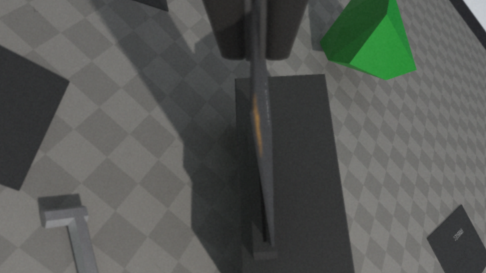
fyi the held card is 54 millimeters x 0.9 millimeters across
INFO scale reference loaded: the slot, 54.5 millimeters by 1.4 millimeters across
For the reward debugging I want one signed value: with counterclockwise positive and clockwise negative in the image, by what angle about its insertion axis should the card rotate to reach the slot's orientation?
3°
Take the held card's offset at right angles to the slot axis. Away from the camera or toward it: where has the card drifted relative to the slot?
Toward it
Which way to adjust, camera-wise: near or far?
Far.
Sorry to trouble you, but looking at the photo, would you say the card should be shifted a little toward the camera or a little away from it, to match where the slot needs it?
away
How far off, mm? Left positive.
-4 mm
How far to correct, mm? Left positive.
4 mm
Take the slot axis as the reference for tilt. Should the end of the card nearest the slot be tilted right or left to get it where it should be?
left
